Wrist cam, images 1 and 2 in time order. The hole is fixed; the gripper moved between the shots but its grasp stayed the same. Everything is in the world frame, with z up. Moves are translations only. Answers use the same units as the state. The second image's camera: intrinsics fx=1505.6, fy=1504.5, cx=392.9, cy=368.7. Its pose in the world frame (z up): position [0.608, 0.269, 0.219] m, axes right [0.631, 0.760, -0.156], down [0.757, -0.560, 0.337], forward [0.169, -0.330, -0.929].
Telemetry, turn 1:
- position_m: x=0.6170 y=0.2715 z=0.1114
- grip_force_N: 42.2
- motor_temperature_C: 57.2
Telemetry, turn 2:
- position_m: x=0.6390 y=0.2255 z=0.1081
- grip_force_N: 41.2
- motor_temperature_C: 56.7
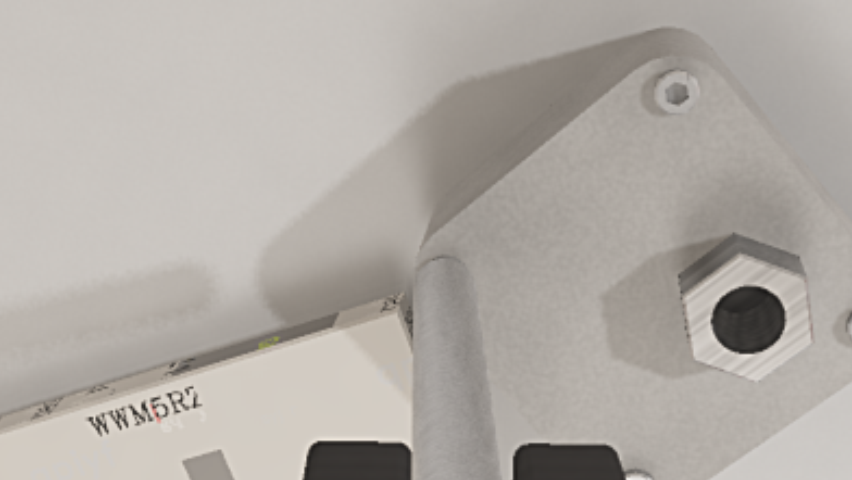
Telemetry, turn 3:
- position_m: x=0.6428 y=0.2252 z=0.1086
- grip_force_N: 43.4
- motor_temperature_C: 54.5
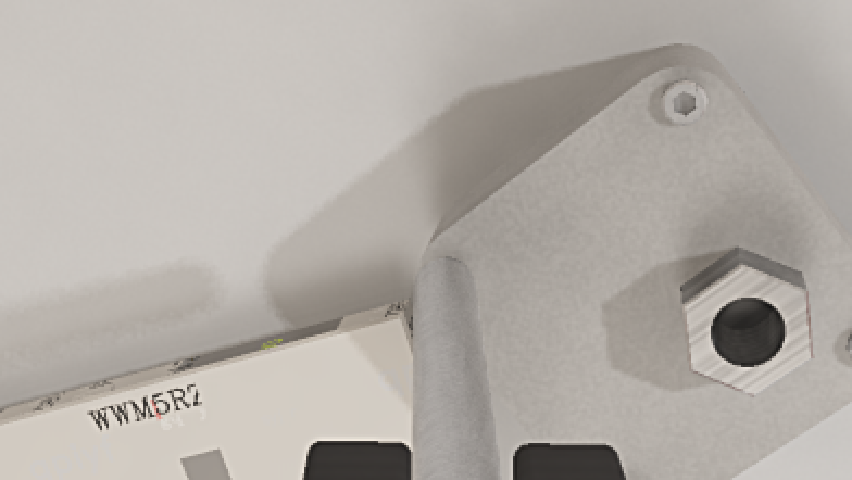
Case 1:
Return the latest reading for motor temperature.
54.5 C

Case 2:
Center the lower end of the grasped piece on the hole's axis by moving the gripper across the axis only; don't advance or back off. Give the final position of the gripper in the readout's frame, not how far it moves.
x=0.6718 y=0.2518 z=0.1086

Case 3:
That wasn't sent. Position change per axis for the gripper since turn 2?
x=0.0038 y=-0.0003 z=0.0005
